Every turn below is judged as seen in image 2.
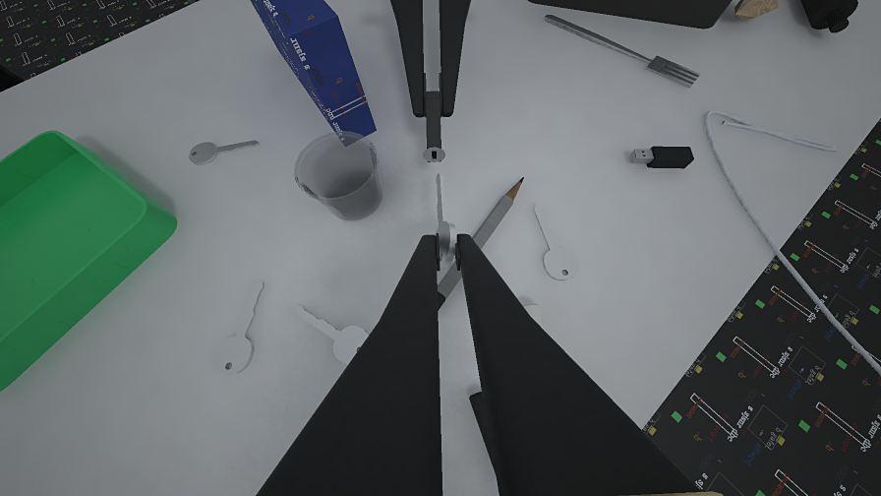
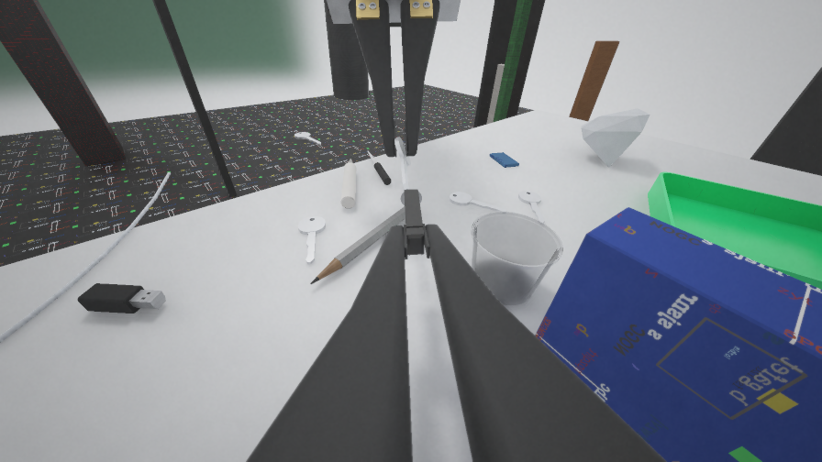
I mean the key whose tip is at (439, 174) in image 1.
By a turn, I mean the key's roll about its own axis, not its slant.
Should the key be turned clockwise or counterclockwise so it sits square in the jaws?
Clockwise

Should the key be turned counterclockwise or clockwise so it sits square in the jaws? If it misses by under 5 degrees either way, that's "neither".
Clockwise
